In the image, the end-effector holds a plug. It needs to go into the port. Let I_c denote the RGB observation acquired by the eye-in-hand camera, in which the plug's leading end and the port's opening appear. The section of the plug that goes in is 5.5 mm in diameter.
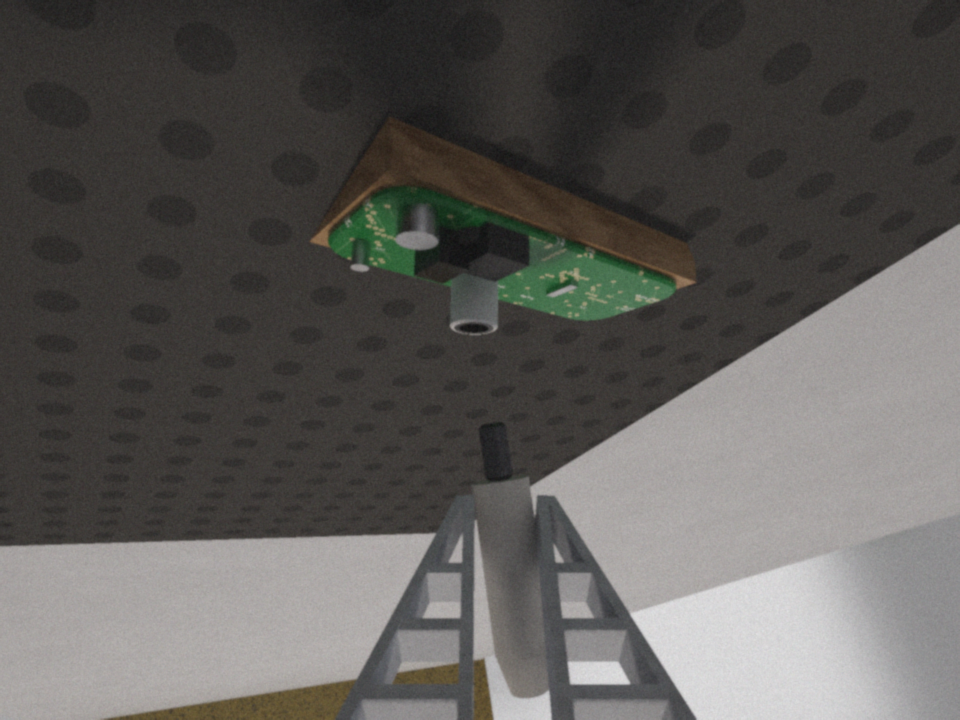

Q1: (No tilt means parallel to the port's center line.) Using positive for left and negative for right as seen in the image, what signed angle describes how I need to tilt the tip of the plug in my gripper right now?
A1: -9°
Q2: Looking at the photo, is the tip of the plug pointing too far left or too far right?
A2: It's pointing too far left.
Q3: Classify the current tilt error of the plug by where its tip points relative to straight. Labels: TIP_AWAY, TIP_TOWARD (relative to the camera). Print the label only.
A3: TIP_TOWARD
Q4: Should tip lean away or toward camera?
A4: away
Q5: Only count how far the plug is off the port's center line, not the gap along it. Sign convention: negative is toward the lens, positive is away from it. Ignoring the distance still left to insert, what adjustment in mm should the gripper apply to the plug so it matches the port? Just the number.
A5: 2.6
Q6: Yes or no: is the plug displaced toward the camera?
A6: Yes
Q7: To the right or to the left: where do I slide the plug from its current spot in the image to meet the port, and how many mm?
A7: To the left, 3.9 mm
